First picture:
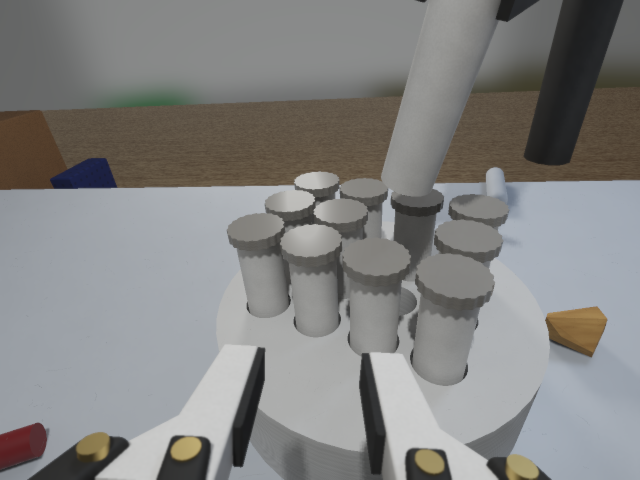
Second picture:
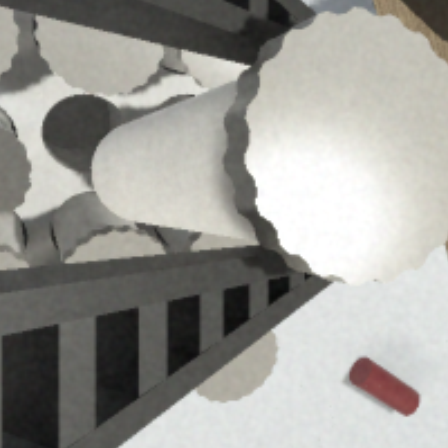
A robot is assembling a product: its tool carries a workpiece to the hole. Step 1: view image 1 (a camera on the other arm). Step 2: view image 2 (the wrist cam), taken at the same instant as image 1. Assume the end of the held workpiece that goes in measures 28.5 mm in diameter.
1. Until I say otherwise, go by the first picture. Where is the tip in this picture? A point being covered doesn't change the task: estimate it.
(406, 183)
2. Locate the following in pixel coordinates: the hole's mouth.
(393, 299)
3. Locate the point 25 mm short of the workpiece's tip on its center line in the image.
(420, 141)
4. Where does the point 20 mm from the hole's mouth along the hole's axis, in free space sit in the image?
(395, 277)
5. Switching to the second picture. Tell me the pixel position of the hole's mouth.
(86, 133)
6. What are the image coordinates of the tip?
(145, 172)
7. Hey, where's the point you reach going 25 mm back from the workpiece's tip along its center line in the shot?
(172, 169)
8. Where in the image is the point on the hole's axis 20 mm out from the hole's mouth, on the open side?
(93, 142)
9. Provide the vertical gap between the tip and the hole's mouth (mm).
90.0
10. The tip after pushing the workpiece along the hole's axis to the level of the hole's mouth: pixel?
(100, 124)
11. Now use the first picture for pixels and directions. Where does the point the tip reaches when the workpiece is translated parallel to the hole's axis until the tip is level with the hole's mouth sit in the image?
(396, 305)
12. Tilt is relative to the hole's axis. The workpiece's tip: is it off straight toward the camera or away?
Away, by 8°.
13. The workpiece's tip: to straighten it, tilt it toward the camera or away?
Toward, by 8°.
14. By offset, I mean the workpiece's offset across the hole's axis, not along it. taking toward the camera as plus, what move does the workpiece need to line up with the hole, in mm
-5.9 mm
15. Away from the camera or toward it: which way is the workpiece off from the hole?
toward
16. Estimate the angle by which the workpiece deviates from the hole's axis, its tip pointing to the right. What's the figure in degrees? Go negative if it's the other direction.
-12
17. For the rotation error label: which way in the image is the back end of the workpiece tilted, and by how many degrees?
Right, 12°
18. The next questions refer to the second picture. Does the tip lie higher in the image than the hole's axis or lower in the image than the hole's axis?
higher
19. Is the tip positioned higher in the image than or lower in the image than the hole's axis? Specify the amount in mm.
3.2 mm higher
